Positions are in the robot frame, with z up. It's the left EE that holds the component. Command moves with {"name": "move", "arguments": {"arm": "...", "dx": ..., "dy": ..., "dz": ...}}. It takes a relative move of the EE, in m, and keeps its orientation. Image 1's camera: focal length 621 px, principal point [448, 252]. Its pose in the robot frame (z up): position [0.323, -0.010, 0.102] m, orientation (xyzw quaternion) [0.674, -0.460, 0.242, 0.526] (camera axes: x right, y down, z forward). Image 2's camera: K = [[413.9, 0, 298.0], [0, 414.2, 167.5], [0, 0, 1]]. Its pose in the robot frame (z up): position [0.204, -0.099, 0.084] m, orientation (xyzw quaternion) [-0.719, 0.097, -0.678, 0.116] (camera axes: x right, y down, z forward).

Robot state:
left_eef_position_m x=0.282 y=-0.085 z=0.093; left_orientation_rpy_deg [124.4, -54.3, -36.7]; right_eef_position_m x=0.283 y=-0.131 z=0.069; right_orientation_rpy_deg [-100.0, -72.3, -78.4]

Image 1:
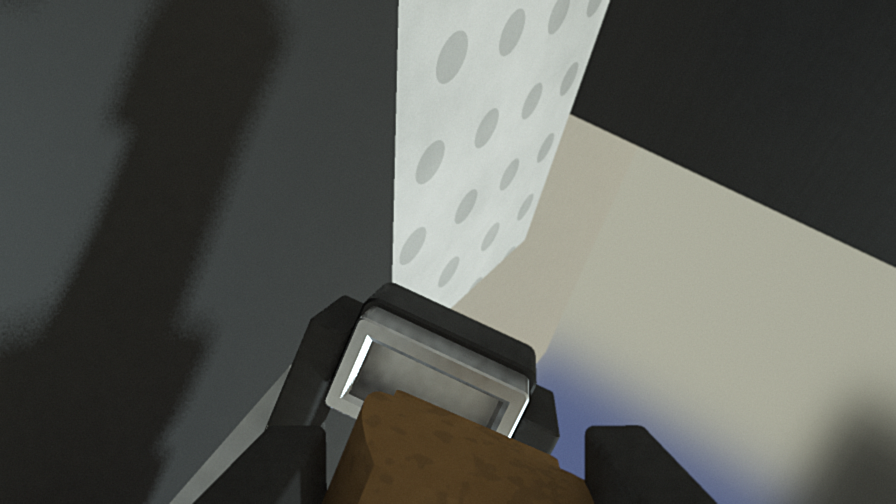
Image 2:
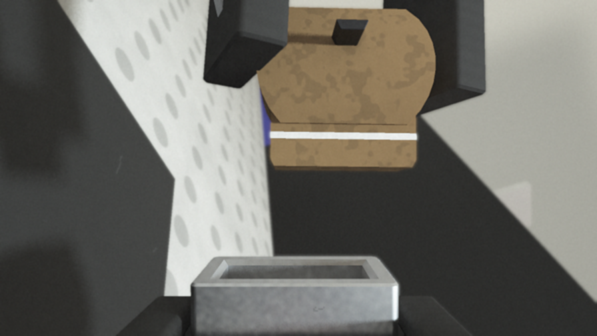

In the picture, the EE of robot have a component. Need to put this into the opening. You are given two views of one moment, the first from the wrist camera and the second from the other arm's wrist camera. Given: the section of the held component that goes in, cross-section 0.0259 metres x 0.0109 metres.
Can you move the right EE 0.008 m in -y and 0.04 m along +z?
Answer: {"name": "move", "arguments": {"arm": "right", "dx": 0.000, "dy": -0.008, "dz": 0.040}}
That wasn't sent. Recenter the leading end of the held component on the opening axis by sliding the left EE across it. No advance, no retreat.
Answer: {"name": "move", "arguments": {"arm": "left", "dx": -0.004, "dy": 0.002, "dz": -0.008}}
